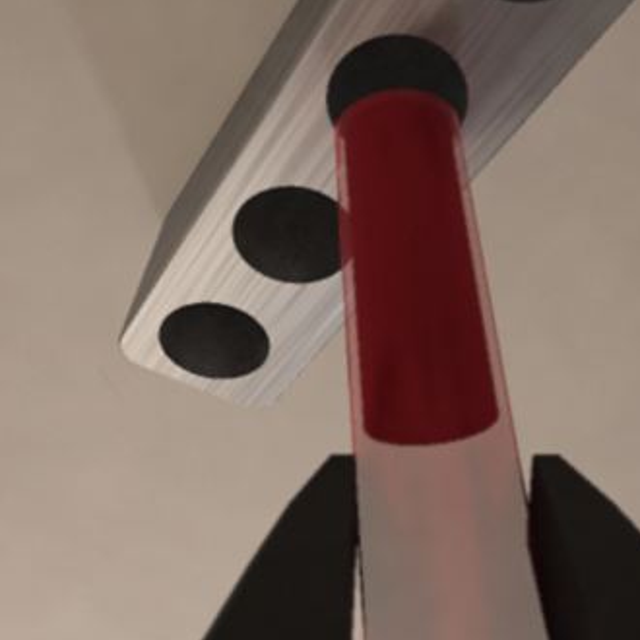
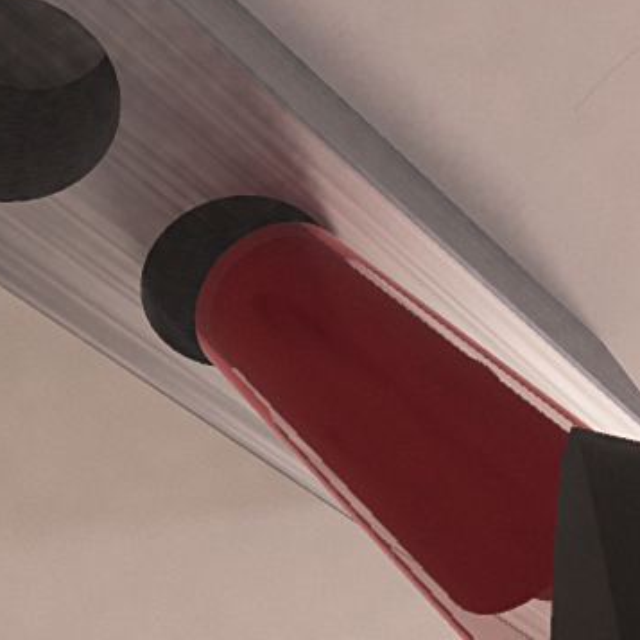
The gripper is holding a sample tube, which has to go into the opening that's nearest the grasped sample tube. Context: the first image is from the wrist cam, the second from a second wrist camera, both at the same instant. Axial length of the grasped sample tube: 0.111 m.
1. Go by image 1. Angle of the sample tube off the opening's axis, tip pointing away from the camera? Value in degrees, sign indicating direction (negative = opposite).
-18

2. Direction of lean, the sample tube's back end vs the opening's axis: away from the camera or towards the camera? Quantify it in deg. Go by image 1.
18 degrees away

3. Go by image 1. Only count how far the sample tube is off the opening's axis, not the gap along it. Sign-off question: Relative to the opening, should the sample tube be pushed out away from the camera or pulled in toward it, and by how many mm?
In toward the camera, 4.4 mm

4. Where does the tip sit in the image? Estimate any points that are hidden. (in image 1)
(396, 130)

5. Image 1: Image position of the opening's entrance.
(397, 101)

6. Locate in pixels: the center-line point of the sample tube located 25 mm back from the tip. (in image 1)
(408, 232)

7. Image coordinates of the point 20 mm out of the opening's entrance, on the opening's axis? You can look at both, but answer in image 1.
(398, 154)

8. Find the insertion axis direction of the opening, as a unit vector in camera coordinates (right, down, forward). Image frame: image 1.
[0.00, -0.62, 0.78]

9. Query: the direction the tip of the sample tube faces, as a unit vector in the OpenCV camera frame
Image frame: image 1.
[-0.08, -0.83, 0.55]

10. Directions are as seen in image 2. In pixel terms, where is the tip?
(275, 299)

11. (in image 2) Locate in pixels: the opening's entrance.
(242, 284)

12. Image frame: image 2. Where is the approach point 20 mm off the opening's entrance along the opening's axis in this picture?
(257, 353)

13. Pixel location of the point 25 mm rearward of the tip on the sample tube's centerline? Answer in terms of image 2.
(358, 375)

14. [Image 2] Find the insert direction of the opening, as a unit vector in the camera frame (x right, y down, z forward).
[-0.32, -0.39, 0.86]

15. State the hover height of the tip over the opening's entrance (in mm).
3.8

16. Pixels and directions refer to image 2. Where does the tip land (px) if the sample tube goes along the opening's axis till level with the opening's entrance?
(272, 287)

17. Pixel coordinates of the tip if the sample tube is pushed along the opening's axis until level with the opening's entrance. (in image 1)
(396, 121)

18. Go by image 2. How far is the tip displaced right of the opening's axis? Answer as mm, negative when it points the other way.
4.0

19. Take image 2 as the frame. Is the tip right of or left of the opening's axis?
right
